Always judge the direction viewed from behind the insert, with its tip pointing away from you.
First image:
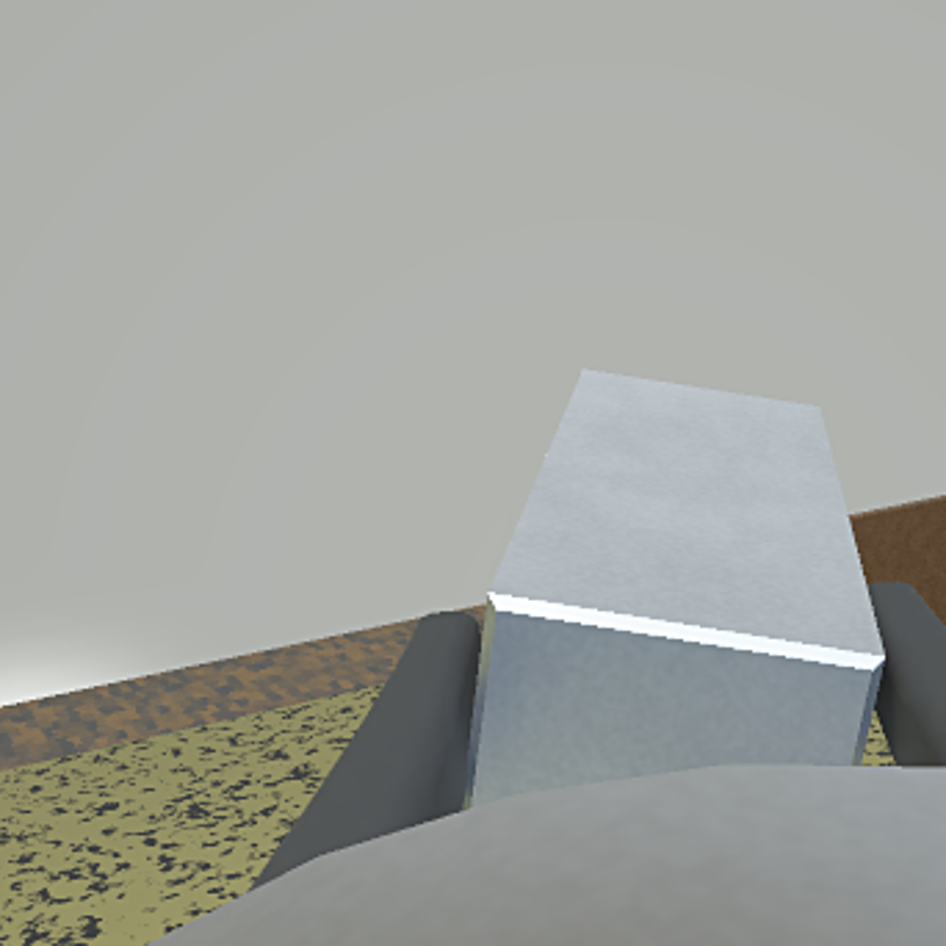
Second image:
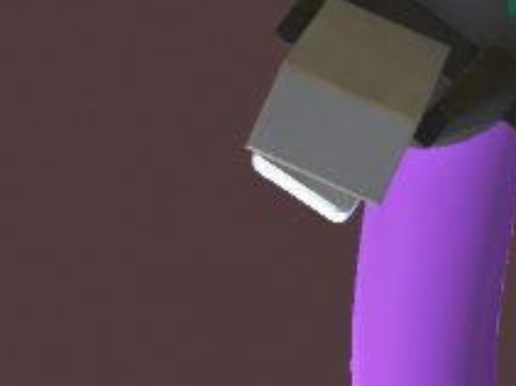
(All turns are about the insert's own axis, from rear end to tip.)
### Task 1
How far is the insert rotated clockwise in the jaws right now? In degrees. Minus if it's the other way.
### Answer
12
